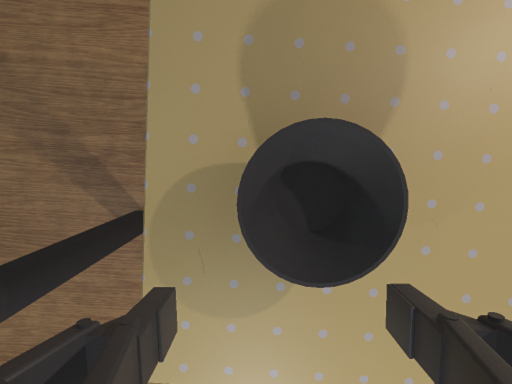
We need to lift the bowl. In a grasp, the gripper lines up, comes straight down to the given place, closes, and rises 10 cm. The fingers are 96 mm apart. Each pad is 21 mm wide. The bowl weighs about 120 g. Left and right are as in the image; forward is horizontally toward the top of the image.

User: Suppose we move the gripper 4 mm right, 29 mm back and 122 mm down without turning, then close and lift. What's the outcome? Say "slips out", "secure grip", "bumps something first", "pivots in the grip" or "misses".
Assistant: bumps something first

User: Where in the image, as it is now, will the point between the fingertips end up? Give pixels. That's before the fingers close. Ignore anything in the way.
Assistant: (274, 270)

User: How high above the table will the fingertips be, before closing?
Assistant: 20 mm

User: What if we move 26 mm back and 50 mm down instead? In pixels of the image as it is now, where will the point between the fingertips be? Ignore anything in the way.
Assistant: (274, 307)

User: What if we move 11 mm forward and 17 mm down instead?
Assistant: (278, 271)
